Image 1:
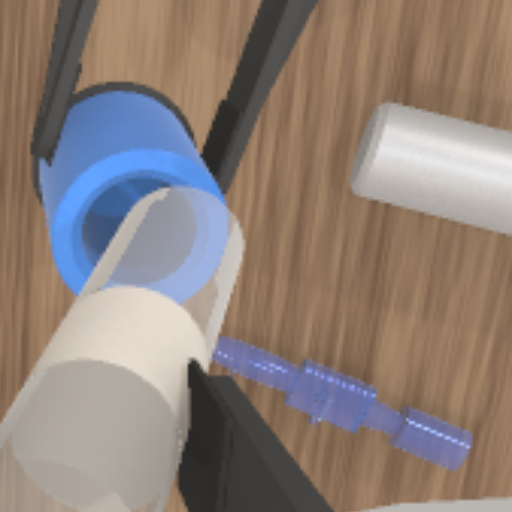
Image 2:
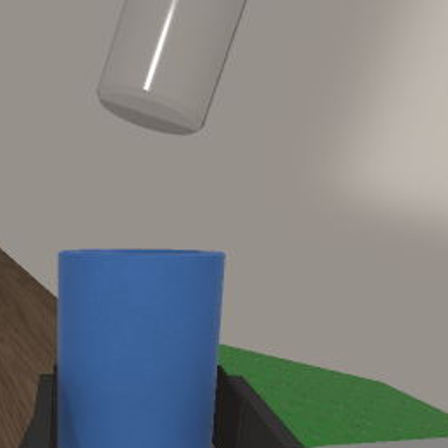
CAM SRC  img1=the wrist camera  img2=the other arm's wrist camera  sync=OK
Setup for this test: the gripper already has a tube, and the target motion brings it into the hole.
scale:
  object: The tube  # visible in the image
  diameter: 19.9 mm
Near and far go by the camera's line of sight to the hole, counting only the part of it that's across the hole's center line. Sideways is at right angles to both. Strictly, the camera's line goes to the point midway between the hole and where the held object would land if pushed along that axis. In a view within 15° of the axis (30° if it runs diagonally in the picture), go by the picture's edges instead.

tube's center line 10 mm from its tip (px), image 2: (167, 56)
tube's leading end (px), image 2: (147, 115)
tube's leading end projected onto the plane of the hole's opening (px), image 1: (159, 195)
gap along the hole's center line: 23.5 mm
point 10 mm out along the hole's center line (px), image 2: (142, 198)
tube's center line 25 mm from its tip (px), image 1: (154, 302)
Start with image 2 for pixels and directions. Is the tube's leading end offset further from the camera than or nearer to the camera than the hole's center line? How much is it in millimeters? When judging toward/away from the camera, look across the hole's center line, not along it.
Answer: 8.4 mm nearer
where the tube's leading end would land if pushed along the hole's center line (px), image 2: (142, 253)
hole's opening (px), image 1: (140, 236)
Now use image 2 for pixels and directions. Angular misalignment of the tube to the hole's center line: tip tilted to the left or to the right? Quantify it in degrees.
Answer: 17° left
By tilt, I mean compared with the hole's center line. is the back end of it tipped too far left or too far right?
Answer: right
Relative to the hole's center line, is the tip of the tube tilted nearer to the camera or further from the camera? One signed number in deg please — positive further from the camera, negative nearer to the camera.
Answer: -6
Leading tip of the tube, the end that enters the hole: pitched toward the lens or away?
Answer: Toward the lens
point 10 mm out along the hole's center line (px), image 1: (147, 257)
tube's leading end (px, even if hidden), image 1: (181, 243)
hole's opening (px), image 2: (140, 251)
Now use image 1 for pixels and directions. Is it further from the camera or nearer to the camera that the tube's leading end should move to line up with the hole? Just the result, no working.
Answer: further
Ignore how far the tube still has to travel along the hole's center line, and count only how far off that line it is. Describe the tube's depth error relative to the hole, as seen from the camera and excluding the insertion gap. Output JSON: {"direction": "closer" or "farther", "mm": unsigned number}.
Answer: {"direction": "closer", "mm": 5.9}
